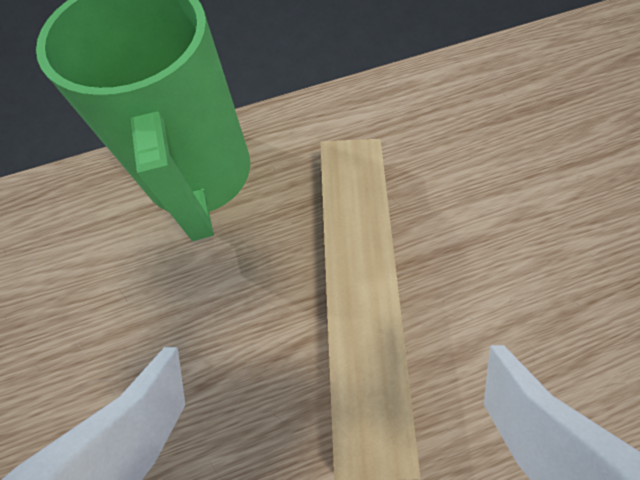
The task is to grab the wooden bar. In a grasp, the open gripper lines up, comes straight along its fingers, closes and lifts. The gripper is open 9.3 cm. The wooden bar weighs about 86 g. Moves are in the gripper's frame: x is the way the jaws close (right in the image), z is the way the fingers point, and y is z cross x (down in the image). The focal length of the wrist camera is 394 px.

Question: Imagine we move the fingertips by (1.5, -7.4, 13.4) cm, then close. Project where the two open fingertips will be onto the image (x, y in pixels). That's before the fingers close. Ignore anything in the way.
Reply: (274, 126) and (435, 123)

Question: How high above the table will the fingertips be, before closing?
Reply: 3.2 cm

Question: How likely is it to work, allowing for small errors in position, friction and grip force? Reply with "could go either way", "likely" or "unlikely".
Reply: unlikely

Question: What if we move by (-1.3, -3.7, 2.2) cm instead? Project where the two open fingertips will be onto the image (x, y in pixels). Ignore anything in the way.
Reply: (152, 244) and (431, 240)

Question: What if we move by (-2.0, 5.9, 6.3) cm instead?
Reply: (201, 402) and (386, 402)
